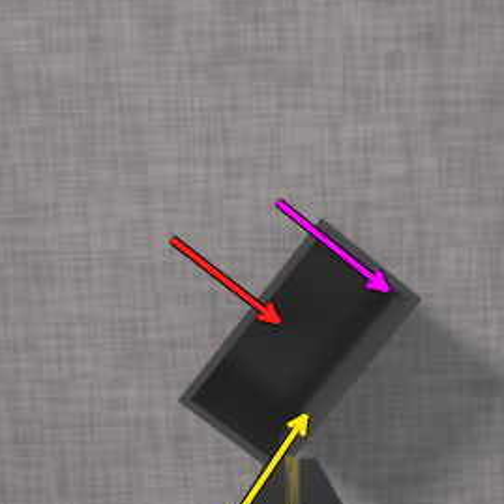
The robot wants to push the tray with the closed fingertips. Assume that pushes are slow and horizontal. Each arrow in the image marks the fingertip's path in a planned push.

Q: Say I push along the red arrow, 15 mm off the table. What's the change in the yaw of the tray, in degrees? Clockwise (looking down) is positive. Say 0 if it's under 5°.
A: 0
